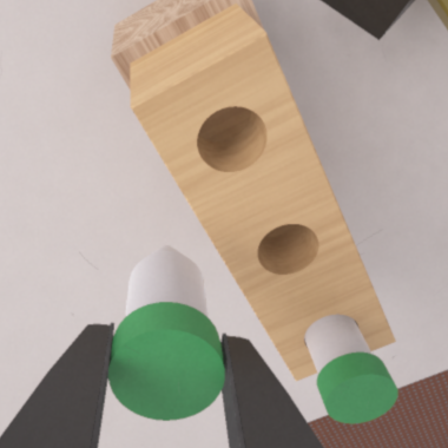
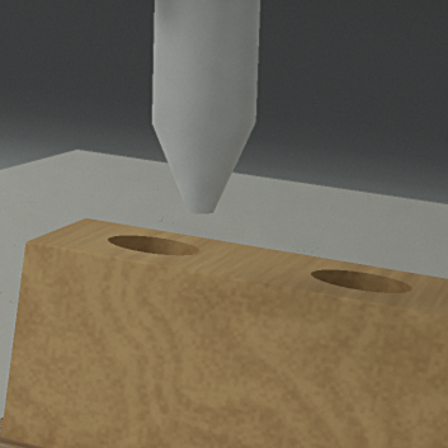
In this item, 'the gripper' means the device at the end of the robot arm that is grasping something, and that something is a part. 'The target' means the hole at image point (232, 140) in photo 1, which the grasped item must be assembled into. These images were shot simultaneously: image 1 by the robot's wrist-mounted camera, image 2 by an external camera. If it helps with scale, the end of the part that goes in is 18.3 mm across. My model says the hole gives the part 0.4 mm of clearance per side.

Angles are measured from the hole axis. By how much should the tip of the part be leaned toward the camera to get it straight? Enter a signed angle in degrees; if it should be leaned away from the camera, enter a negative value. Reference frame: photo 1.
7.2°

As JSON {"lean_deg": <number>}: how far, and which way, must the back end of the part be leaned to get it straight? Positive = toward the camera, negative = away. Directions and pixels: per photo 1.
{"lean_deg": -7.2}

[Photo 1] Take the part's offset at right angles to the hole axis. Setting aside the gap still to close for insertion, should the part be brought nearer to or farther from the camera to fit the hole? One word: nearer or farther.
nearer

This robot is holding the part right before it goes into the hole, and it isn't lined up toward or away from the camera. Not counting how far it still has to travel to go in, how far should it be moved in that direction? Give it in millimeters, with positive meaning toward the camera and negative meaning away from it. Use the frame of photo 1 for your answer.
+22.1 mm

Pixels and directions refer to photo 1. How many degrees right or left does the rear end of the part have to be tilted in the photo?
1.8° right.

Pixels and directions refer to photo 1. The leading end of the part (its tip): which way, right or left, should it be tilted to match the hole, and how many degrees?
Left, 1.8°

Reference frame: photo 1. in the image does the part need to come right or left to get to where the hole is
right
